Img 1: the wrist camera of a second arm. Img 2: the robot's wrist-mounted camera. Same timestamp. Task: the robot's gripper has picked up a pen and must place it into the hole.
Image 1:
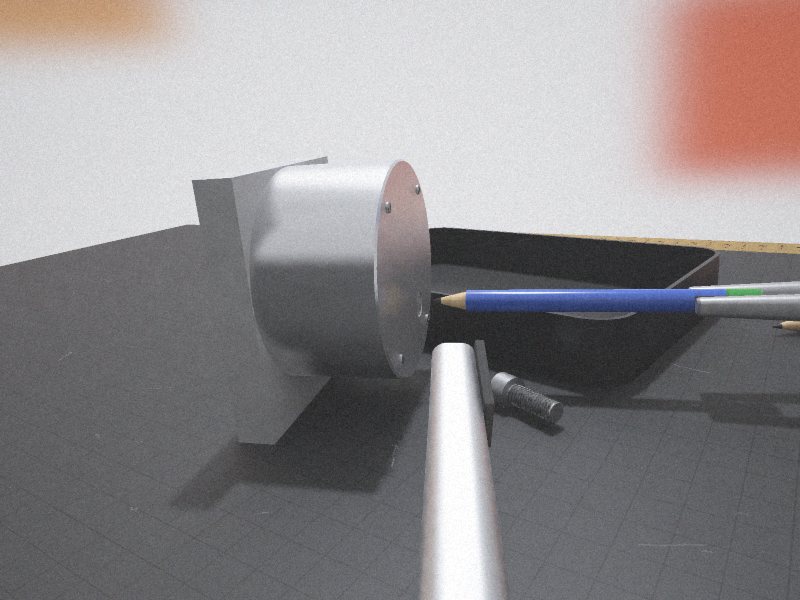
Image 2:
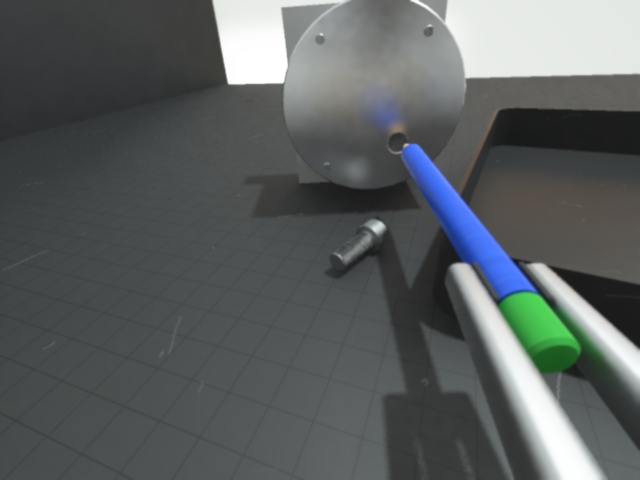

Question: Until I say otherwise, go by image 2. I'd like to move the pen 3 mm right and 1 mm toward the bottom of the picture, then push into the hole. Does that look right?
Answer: No. That move goes the wrong way. Move the pen 3 mm left and 1 mm toward the bottom of the picture. Then slide it straight in.
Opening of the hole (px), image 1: (419, 303)
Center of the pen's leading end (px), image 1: (433, 300)
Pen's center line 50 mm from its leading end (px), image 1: (533, 300)
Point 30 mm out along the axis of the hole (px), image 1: (478, 303)
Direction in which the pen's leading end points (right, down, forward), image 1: [-0.96, 0.00, 0.27]
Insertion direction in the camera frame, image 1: [-0.96, 0.00, 0.26]
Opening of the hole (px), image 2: (397, 142)
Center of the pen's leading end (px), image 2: (404, 144)
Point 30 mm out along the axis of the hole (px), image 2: (408, 159)
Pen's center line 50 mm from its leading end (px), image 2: (426, 176)
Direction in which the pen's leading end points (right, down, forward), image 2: [0.02, -0.53, 0.85]
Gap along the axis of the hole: 7 mm
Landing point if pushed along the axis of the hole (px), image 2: (402, 141)
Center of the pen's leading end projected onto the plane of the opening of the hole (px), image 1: (420, 300)

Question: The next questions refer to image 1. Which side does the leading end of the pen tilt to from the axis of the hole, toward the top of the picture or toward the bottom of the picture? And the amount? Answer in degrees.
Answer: 0°
